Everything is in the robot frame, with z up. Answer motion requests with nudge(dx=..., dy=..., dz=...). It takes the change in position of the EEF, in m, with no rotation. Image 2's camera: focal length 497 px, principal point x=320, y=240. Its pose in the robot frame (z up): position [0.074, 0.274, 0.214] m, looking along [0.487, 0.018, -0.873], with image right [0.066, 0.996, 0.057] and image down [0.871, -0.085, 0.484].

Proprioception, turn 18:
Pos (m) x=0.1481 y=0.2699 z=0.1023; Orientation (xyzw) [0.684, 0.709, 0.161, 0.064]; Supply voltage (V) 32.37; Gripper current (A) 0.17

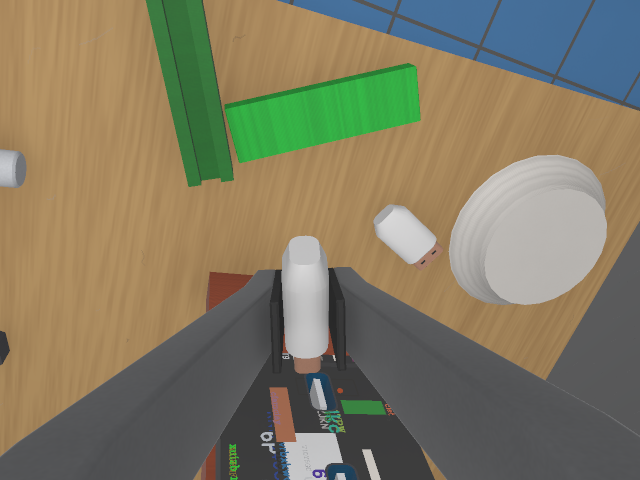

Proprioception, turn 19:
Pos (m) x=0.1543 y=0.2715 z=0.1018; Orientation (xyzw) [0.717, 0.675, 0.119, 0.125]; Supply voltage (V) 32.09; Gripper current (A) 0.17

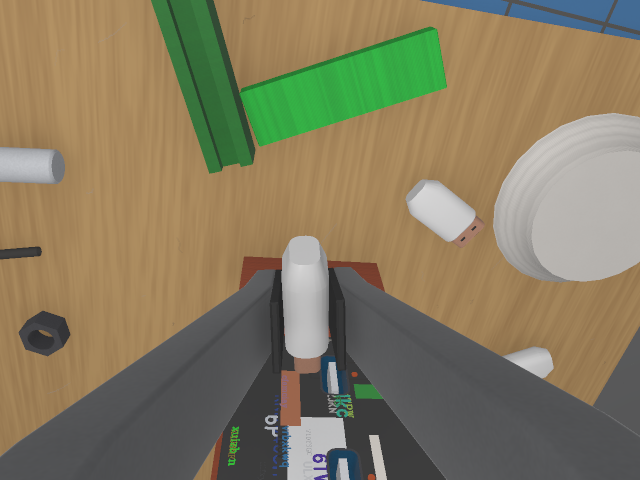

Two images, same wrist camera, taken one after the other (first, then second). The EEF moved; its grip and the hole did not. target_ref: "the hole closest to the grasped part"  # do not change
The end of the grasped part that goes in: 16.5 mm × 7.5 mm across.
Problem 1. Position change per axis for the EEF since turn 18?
x=0.0062 y=0.0016 z=-0.0005

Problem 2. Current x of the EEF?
0.1543 m
